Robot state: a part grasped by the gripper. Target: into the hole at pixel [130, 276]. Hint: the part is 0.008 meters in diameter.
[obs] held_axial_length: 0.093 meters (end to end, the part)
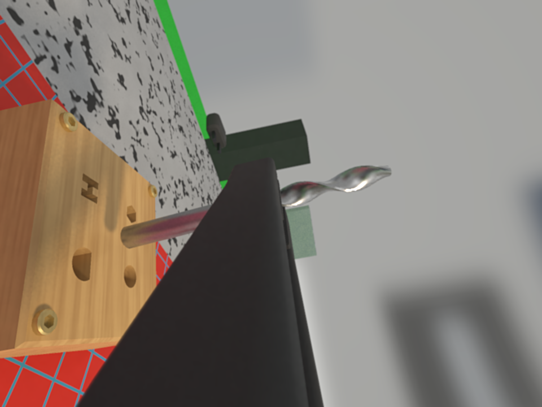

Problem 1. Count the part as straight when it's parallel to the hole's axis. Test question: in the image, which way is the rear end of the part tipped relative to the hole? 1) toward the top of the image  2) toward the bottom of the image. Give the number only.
1
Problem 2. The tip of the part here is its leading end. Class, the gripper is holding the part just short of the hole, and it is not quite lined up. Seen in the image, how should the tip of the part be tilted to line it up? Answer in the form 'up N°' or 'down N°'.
up 3°
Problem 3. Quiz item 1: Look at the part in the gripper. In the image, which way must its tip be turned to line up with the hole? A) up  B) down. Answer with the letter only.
A
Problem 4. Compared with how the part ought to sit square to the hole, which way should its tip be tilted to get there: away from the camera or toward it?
Toward it
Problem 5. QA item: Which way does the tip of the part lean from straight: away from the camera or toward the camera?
The tip leans 2° away from the camera.
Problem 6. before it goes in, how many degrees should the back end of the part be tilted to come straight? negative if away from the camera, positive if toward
-2°
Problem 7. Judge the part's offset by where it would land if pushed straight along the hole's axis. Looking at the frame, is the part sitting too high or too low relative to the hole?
Too high
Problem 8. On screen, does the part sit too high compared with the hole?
Yes
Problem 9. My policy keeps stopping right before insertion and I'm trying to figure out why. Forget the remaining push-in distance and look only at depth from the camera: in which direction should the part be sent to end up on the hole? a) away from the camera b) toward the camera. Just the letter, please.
a
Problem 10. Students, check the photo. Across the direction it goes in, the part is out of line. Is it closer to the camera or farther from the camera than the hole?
Closer
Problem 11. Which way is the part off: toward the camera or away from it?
Toward the camera, 11.8 mm.
